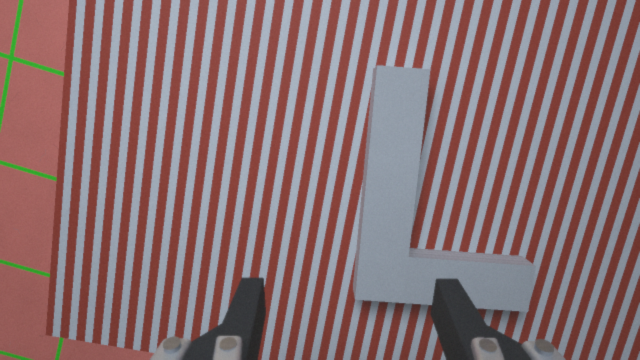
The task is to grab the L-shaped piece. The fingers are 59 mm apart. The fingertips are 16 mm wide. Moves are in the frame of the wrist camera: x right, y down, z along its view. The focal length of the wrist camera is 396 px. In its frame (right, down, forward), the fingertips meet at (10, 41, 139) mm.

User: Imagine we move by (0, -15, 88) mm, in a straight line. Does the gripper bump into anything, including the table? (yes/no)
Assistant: yes

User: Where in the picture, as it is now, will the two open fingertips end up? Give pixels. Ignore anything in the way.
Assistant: (286, 225) and (389, 225)

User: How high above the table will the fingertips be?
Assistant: 7 mm
